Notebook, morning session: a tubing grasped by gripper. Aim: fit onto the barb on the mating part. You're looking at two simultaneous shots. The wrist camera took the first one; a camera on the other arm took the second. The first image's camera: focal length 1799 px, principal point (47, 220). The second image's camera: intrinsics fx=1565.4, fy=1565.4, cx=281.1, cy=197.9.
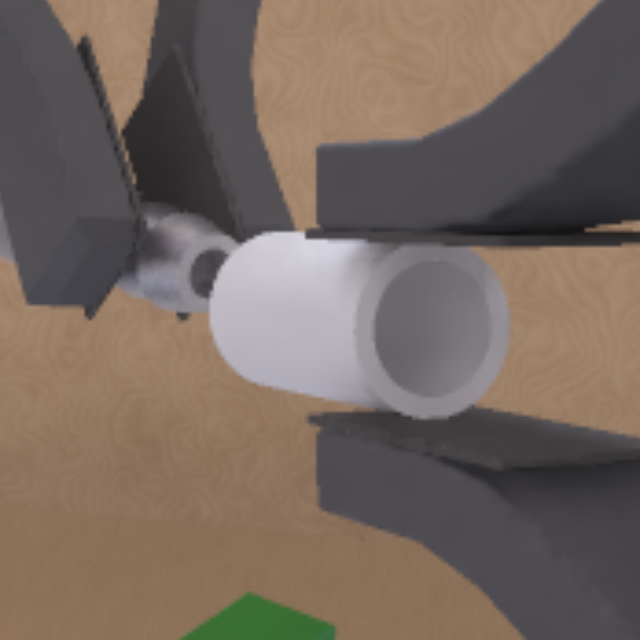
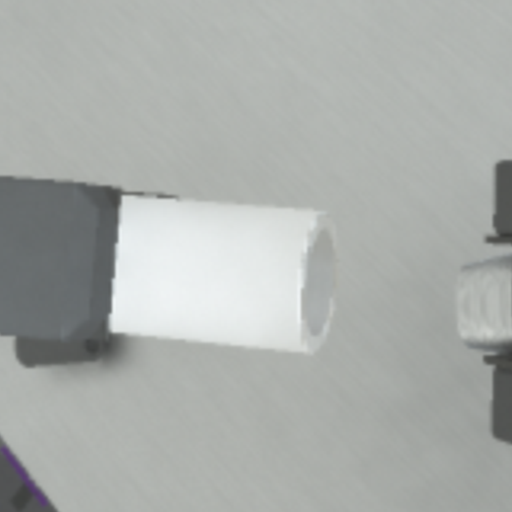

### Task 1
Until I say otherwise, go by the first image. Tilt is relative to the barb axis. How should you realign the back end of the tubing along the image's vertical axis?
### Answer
Tilt it down

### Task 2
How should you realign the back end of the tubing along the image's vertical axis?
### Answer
Tilt it down

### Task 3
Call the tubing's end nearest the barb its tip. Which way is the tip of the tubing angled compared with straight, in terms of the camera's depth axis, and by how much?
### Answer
Away from the camera, 10°

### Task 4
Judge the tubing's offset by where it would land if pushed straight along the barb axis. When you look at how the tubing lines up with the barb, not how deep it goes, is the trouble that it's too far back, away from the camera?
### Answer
No

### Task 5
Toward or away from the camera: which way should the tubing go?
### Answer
Away from the camera

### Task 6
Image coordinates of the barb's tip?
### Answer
(211, 273)

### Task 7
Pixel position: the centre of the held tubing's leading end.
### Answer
(278, 309)

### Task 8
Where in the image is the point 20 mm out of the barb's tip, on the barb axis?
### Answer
(316, 313)

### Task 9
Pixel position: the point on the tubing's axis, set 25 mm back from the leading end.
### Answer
(409, 325)

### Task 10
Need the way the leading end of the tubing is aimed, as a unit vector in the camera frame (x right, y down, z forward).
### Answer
[-0.35, -0.01, 0.94]

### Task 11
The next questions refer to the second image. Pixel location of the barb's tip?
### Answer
(470, 305)

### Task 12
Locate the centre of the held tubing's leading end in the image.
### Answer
(320, 282)

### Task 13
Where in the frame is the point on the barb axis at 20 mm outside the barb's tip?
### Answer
(300, 310)

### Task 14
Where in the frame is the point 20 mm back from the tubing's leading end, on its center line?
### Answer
(153, 266)

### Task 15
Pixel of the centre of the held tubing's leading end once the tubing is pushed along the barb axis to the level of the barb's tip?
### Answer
(468, 277)

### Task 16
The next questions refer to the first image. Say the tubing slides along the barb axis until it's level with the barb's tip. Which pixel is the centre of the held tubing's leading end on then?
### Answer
(188, 274)

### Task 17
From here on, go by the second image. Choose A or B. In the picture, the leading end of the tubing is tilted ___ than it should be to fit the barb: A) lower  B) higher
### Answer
A
